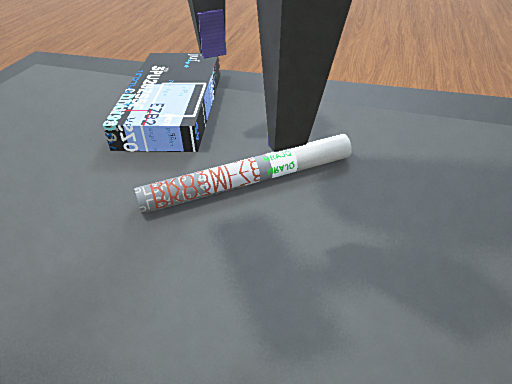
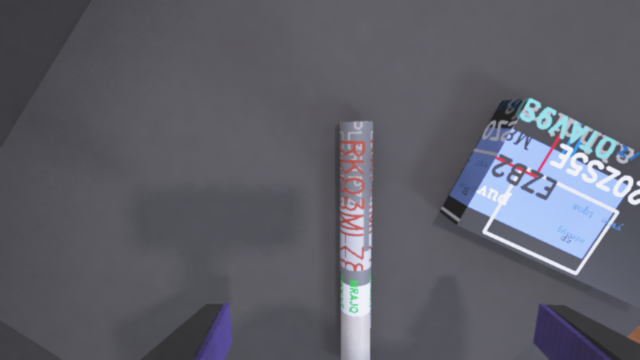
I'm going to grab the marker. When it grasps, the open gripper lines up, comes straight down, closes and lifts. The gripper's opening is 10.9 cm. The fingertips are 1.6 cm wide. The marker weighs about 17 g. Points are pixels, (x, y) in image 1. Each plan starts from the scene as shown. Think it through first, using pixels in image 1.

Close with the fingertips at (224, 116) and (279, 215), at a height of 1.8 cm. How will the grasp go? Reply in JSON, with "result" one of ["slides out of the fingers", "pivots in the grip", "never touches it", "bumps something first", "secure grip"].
Way in: clear.
Between the pads: nothing. They close 0.2 cm short of it.
Answer: {"result": "never touches it"}

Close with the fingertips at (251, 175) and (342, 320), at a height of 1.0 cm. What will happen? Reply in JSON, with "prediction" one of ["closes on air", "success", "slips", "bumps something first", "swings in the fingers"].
Way in: a finger hits the marker at (238, 165).
Answer: {"prediction": "bumps something first"}

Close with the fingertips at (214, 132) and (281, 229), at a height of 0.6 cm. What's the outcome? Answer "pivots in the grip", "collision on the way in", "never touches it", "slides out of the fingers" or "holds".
Way in: a finger hits the box at (198, 111).
Answer: collision on the way in

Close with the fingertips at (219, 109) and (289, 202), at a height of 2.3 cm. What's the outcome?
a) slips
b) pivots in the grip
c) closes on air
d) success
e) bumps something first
Way in: clear.
Between the pads: nothing. They close 0.7 cm short of it.
Answer: c
